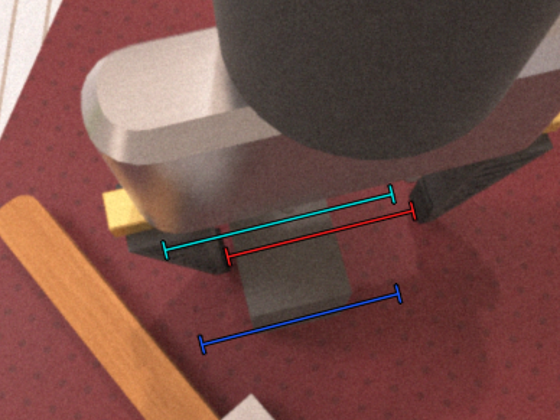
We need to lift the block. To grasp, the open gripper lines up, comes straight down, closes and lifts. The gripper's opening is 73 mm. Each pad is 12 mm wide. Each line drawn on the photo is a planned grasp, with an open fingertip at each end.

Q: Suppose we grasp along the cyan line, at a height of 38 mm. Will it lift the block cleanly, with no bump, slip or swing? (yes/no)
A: no
